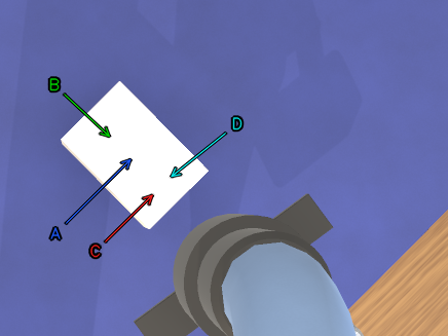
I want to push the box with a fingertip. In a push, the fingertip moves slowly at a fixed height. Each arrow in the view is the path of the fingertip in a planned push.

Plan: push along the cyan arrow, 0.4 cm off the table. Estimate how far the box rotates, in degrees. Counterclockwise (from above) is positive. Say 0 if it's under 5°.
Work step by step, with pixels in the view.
The push goes from (225, 133) to (171, 176).
In the view, it goes mostly left.
The center of mass is at (132, 156).
The push's line passes below the center of mass.
Pushing left, below the center of mass, turns it clockwise.
Answer: -31
